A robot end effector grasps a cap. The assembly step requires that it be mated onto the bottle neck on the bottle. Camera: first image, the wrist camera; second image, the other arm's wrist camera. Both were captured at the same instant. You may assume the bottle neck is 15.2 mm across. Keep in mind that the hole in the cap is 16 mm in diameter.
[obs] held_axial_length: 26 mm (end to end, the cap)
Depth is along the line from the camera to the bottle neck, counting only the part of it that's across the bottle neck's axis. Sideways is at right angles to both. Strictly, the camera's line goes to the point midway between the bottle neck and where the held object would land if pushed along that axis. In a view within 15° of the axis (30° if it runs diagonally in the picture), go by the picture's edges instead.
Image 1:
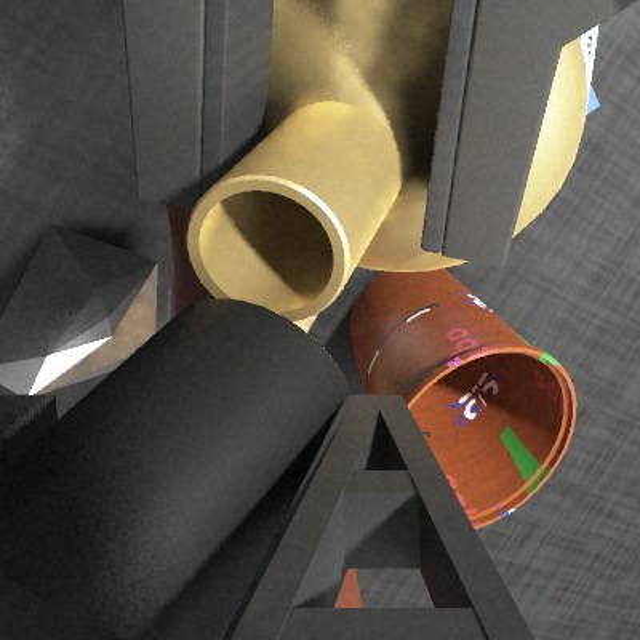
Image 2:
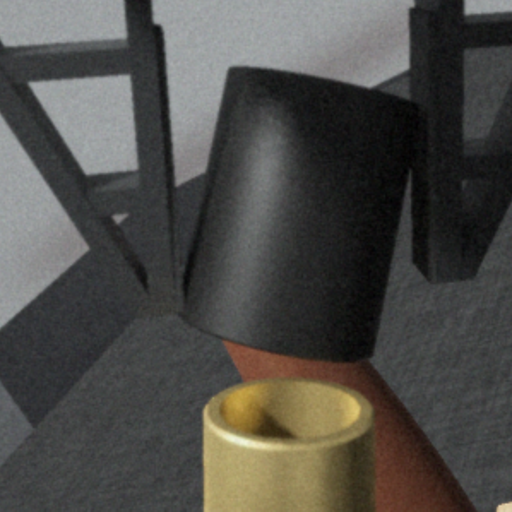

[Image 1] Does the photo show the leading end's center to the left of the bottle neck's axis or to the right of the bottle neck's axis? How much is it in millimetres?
Right, 6.9 mm
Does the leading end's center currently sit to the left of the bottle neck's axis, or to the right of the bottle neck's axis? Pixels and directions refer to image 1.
Right
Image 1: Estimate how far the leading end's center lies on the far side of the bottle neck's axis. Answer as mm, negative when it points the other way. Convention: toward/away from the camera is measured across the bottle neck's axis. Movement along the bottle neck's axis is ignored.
10.9
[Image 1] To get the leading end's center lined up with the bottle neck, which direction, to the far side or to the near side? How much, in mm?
Near side, 10.9 mm
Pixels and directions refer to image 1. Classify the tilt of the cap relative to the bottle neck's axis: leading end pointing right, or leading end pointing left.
Right
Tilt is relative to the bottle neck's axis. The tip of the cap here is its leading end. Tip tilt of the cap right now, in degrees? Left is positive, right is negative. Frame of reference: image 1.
-8°
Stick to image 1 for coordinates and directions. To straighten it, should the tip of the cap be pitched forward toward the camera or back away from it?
The tip should be pitched back away from the camera.
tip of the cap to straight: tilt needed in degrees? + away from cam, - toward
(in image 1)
+12°
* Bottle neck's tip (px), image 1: [266, 252]
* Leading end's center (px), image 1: [261, 390]
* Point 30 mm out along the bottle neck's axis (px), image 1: [47, 525]
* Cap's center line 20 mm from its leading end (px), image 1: [86, 590]
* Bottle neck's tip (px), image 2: [289, 407]
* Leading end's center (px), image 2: [273, 332]
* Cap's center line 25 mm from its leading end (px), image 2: [322, 97]
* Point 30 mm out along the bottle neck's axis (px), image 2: [285, 68]
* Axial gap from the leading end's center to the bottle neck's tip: 2.7 mm
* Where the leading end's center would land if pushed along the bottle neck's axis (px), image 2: [274, 357]
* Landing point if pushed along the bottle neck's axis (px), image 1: [273, 372]
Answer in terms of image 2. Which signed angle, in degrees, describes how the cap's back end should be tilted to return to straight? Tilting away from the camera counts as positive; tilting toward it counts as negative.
-7°
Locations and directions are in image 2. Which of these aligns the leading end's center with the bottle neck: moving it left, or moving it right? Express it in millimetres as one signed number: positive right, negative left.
1.4
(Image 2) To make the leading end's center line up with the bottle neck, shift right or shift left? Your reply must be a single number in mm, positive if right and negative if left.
1.4
